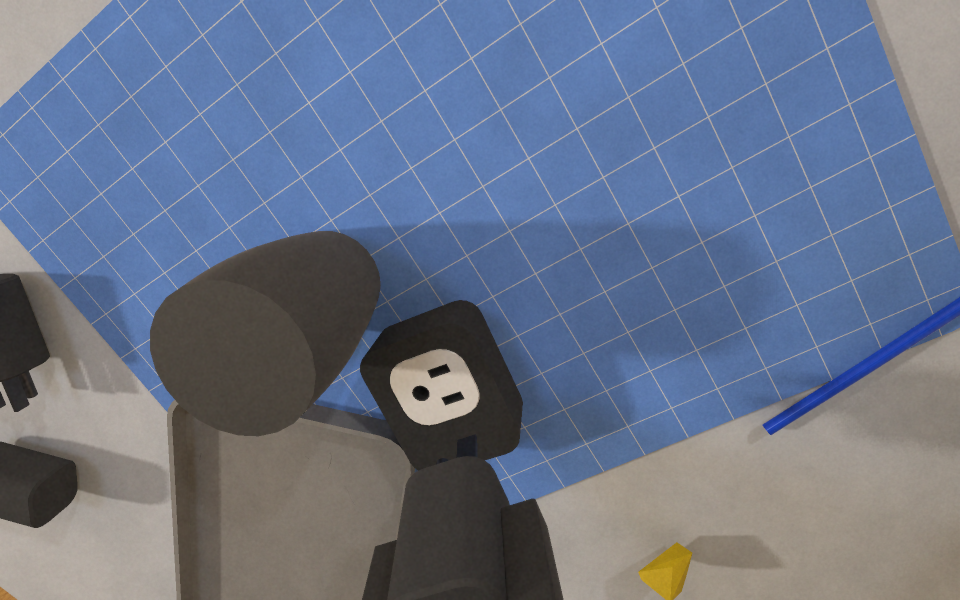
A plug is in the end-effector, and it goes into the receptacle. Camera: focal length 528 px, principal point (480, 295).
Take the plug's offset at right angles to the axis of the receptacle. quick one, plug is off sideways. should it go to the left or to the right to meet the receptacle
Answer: to the left
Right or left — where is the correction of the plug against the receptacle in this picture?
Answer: Left
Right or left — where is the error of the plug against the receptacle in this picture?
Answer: Right
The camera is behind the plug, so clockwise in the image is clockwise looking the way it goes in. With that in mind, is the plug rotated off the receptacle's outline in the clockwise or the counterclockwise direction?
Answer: It's rotated off in the clockwise direction.
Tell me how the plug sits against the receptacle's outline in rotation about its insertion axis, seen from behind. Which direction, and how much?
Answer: Clockwise, 4 degrees
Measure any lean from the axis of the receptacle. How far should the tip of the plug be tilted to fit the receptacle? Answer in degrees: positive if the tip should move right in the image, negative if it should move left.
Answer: +8°
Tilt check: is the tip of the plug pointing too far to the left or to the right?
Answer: left
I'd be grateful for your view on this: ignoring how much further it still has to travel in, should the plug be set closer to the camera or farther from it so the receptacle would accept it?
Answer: closer
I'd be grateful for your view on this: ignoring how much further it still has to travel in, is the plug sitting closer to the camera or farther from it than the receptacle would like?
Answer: farther
